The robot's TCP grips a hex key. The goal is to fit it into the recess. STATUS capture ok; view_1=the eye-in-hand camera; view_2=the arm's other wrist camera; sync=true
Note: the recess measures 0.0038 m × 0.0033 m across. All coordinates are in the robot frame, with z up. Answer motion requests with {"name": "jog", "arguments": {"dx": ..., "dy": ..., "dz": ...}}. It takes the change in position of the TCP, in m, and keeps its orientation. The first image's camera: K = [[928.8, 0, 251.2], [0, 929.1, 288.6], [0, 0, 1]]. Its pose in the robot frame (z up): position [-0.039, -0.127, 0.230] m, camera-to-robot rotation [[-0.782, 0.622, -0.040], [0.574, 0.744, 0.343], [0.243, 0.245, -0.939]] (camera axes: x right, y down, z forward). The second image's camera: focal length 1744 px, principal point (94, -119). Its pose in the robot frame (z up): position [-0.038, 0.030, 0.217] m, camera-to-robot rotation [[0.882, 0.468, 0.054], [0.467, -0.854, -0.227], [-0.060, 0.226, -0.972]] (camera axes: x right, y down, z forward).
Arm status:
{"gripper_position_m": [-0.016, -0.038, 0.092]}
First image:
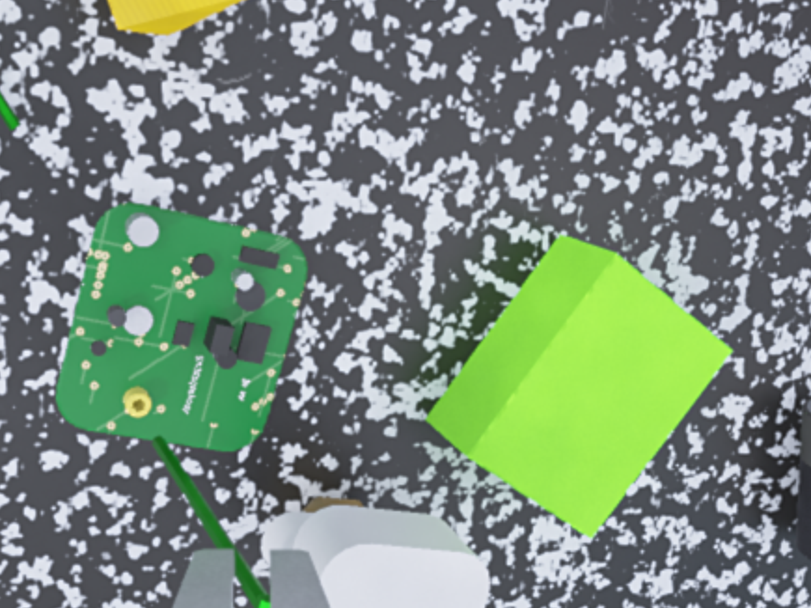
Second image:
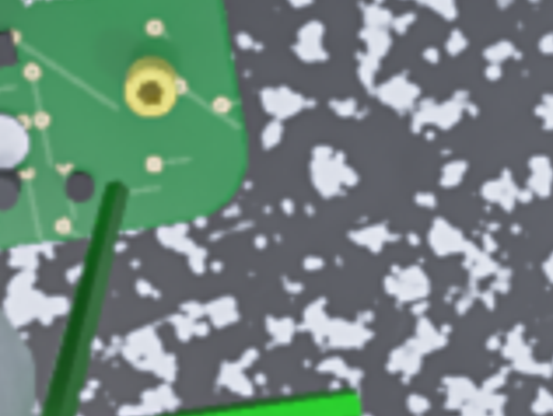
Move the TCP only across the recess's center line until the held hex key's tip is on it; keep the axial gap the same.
{"name": "jog", "arguments": {"dx": 0.002, "dy": 0.002, "dz": 0.000}}
